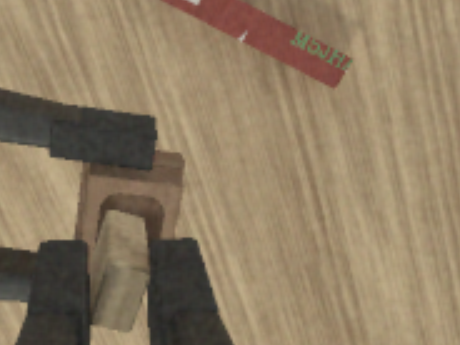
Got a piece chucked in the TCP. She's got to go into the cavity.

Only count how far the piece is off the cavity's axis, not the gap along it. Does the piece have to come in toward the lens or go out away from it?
out
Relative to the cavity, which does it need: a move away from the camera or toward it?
away
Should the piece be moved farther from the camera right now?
Yes
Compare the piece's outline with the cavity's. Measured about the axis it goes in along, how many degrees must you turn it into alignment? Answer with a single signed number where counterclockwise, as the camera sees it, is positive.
+9 degrees
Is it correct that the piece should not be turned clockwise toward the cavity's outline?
Yes
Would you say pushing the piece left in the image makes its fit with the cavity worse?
Yes
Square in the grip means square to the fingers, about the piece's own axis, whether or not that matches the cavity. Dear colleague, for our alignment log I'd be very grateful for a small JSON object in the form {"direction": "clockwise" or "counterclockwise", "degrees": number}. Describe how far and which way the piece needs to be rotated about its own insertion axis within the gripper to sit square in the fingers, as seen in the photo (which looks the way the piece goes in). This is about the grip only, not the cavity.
{"direction": "counterclockwise", "degrees": 17}
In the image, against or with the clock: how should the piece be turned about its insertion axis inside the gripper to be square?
against the clock
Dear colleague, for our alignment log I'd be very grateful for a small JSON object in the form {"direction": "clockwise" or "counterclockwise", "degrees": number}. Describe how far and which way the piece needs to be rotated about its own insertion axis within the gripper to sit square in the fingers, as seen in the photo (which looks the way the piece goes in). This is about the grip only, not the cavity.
{"direction": "counterclockwise", "degrees": 17}
